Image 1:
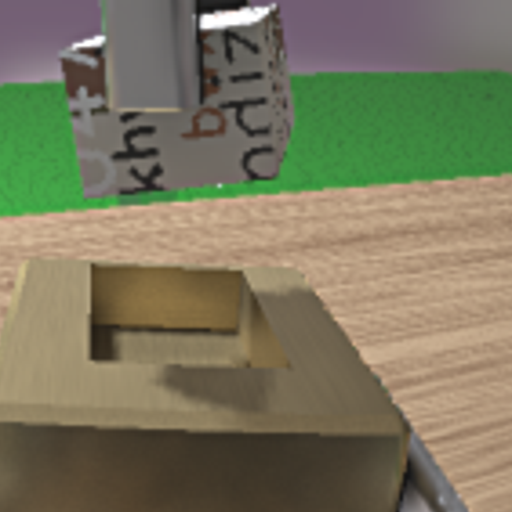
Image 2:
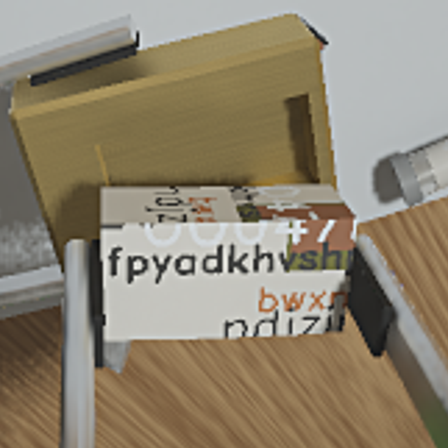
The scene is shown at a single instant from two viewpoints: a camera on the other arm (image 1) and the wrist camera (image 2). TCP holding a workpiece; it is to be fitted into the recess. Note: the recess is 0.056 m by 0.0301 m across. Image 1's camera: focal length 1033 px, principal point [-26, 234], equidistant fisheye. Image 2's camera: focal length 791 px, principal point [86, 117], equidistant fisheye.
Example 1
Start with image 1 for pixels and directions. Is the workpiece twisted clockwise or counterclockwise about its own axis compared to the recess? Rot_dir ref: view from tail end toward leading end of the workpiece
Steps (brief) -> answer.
Across its leading end, its midline runs from [123, 163] to [287, 144]
Matched to the recess, that would run from [122, 166] to [286, 141]
So it's rolled about 14° clockwise
=> Clockwise

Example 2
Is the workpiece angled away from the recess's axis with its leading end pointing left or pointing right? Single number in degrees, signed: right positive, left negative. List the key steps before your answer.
Leading end at [204, 153]
10 mm back along its center line: [195, 92]
If it were straight, that would be at [207, 92]
The difference has a component of 12.3 px left
At about 6.24 px/mm, that's 12.3 / 6.24 = 2.0 mm
Its tail end leans asin(2.0 / 10) = 12° that way, so its leading end points right
=> 12

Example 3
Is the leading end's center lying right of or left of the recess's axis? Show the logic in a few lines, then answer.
Leading end at [204, 153], recess at [177, 308]
Gap along the axis ≈ 27.8 mm
Pushed straight in, it lands at [193, 317]
Its miss has a component of 16.9 px right
Scale that way ≈ 5.88 px/mm
Offset = 16.9 / 5.88 = 2.9 mm
=> Right

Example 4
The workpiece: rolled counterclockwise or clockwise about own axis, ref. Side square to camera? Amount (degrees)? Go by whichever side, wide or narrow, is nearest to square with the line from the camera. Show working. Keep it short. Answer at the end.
Across its leading end, its midline runs from [123, 163] to [287, 144]
Square to the camera, that would run from [122, 165] to [287, 142]
So it's rolled about 9° clockwise
=> Clockwise, 9°

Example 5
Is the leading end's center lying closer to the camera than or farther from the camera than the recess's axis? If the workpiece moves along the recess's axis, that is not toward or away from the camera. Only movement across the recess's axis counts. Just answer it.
Closer

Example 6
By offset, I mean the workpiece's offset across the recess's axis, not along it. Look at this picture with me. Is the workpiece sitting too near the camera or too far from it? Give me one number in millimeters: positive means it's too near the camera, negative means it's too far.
+4.3 mm

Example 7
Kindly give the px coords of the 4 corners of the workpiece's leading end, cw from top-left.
[84, 199], [152, 135], [295, 119], [277, 178]

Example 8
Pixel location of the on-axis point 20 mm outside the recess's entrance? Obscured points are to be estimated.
[184, 194]

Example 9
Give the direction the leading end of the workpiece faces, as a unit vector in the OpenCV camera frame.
[0.18, 0.96, 0.21]

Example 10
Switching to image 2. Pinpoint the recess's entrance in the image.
[212, 169]

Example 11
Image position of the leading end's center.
[215, 241]

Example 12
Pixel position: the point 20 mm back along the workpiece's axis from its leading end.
[228, 279]

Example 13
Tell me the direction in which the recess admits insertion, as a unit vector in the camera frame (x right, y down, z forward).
[-0.03, -0.44, 0.90]

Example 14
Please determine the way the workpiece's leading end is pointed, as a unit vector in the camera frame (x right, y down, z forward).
[0.02, -0.26, 0.97]

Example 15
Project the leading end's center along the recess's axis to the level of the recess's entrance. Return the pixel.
[197, 181]

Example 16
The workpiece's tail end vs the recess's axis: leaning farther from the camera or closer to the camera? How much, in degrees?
Closer, 11°

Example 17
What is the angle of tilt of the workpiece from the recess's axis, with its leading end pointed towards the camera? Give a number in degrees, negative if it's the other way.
-11
